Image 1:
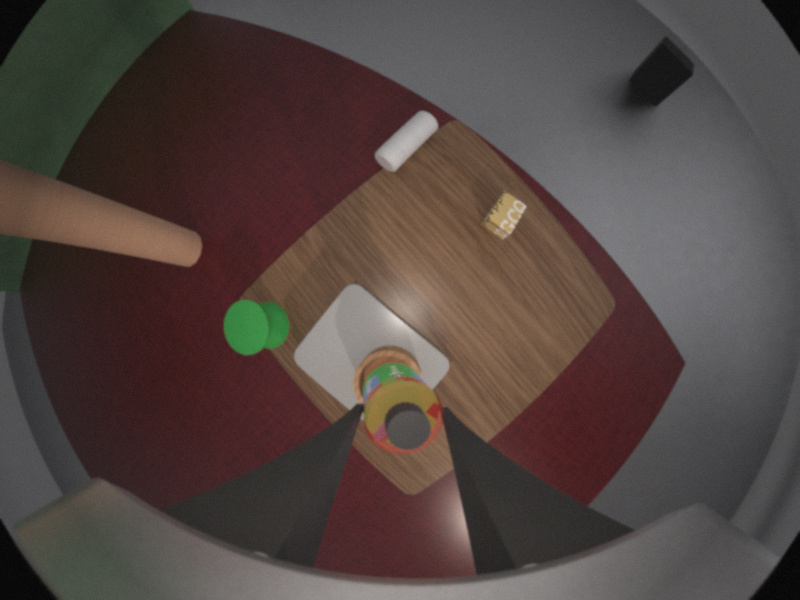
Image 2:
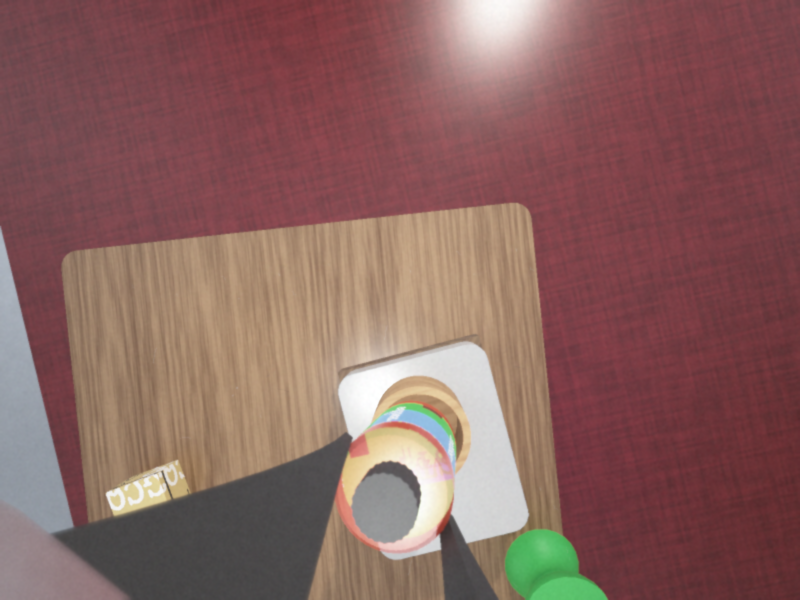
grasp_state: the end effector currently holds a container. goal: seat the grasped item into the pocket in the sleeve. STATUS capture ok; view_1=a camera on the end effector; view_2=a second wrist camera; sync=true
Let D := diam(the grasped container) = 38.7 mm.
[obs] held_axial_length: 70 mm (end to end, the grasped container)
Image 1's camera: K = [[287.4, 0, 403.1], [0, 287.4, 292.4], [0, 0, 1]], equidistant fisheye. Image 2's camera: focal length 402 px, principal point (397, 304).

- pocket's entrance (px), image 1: (388, 384)
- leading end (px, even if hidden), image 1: (392, 388)
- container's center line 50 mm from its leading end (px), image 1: (402, 414)
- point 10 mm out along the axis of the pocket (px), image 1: (387, 388)
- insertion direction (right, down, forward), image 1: [0.01, 0.06, 1.00]
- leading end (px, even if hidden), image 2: (413, 443)
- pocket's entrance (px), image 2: (419, 437)
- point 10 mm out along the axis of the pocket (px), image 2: (420, 444)
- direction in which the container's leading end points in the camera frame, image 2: [0.16, 0.08, 0.98]
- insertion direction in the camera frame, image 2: [0.03, -0.01, 1.00]
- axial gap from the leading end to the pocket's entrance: 11.8 mm
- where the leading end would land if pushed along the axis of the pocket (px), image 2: (413, 434)
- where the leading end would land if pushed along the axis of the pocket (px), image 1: (392, 383)
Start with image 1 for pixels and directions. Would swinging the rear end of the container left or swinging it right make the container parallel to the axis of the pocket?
left
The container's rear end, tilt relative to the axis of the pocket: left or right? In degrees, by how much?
right, 8.4°
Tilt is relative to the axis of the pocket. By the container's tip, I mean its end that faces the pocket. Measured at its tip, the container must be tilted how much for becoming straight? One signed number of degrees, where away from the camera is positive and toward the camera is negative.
-1.8°
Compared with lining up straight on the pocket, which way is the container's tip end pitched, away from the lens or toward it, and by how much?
Away from the lens, 1.8°
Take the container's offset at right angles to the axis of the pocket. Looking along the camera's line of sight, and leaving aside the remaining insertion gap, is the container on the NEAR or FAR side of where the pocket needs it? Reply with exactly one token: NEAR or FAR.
NEAR
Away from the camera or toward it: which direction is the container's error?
Toward the camera.
